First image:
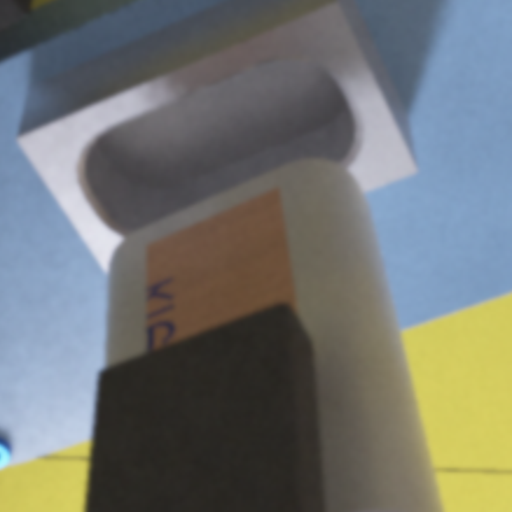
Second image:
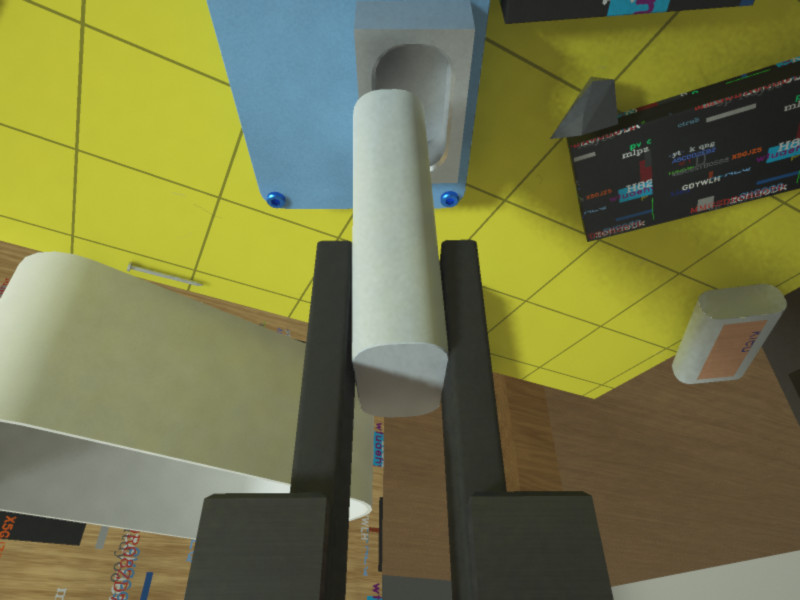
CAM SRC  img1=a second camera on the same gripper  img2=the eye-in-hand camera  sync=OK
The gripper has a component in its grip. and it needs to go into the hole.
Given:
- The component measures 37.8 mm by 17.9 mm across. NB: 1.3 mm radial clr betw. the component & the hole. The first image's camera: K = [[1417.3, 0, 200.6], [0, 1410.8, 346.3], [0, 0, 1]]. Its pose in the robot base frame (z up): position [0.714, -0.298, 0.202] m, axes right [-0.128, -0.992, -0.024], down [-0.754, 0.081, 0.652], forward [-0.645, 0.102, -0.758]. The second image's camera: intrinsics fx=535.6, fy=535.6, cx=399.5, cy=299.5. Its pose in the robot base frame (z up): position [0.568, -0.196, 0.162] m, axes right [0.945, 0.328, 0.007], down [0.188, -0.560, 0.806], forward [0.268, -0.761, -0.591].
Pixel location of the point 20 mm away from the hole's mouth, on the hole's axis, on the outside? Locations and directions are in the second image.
[414, 162]
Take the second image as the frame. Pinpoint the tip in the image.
[389, 148]
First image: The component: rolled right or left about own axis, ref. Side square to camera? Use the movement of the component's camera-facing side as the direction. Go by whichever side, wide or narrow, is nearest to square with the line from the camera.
Left
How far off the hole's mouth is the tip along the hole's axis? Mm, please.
14.1 mm
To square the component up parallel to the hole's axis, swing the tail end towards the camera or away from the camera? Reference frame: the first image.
Away
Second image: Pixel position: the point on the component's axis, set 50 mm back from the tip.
[396, 307]
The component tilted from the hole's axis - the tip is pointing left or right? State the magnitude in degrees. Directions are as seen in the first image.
Left, 3 degrees
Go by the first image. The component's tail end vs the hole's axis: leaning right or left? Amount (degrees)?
Right, 3 degrees
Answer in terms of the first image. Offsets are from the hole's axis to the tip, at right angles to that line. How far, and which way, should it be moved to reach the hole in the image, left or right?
3.1 mm left
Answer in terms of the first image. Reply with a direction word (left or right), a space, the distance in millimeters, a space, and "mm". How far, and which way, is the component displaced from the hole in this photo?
right 3.1 mm
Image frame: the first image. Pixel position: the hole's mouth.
[218, 155]
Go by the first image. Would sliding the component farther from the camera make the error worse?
Yes
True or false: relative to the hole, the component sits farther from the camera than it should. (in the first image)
True
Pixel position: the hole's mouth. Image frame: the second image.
[412, 116]
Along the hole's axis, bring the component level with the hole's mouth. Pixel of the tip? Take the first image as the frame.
[239, 188]
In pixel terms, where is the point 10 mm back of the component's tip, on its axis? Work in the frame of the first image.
[242, 286]
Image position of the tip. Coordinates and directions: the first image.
[238, 246]
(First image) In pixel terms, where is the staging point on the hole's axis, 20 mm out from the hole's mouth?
[215, 237]
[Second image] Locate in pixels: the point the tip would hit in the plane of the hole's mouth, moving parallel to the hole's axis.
[389, 117]
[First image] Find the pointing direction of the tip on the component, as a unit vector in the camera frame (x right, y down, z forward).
[-0.03, -0.60, 0.80]
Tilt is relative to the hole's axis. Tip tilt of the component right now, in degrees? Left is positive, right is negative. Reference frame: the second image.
+2°
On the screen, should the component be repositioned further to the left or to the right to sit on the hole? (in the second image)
It should be repositioned further to the right.
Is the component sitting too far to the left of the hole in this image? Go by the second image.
Yes
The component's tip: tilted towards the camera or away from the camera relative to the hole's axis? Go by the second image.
Towards
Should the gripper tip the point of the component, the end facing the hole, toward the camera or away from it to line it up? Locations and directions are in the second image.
Away from it
